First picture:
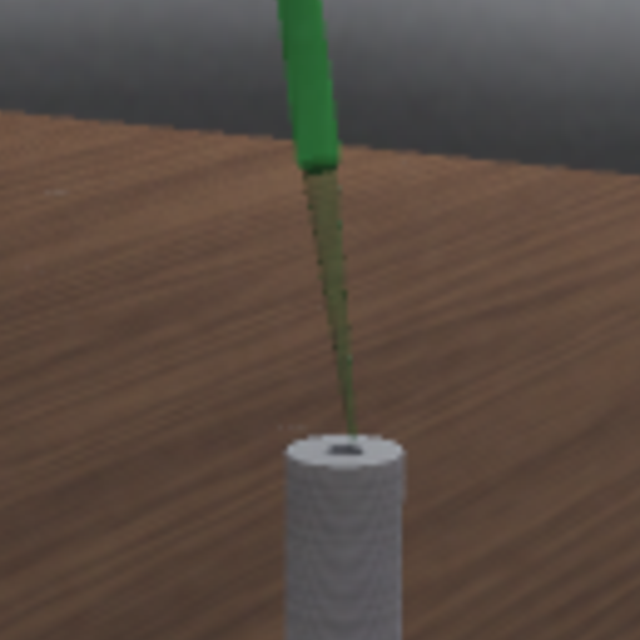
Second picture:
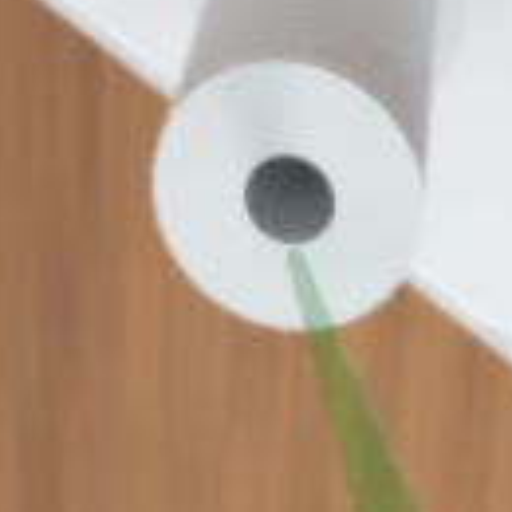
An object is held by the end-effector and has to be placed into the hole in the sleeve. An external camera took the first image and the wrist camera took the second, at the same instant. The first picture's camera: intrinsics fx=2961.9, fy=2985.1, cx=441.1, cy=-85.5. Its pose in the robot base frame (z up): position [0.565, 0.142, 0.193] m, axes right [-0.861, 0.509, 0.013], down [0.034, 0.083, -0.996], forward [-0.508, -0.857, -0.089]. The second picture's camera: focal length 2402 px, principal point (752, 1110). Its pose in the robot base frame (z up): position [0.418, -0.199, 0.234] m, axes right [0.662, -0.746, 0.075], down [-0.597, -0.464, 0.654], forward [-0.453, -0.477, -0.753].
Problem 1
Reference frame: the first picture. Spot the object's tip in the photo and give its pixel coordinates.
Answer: (353, 440)

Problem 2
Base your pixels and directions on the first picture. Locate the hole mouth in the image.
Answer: (344, 450)

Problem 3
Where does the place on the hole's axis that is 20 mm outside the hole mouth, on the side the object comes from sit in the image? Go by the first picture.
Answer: (346, 312)

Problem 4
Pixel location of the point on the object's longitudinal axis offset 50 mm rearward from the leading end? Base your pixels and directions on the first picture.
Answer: (311, 106)

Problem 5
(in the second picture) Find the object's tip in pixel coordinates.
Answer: (293, 254)

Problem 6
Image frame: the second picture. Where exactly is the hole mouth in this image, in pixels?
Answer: (289, 200)

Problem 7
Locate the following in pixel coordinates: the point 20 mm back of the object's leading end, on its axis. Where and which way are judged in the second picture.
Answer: (373, 476)

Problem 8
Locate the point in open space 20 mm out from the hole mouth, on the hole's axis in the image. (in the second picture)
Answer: (265, 329)

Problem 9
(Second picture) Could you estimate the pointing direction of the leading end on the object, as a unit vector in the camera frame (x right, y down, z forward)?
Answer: [-0.33, -0.83, 0.45]

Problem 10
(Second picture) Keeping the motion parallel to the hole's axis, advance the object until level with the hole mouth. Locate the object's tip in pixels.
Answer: (294, 250)

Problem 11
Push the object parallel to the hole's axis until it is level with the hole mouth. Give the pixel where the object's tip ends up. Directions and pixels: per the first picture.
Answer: (353, 445)

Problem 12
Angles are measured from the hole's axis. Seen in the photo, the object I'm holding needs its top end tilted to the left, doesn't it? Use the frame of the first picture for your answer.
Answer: No

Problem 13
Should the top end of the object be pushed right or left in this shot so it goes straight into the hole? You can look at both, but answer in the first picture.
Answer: Right.

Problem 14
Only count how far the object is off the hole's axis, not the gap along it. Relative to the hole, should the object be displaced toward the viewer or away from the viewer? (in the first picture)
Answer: Toward the viewer

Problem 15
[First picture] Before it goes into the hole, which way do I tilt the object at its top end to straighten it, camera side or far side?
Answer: Camera side

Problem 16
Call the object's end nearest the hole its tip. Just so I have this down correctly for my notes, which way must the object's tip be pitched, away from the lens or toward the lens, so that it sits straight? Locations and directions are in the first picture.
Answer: Away

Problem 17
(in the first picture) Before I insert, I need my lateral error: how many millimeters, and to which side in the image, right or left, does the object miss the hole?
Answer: 1.2 mm, right
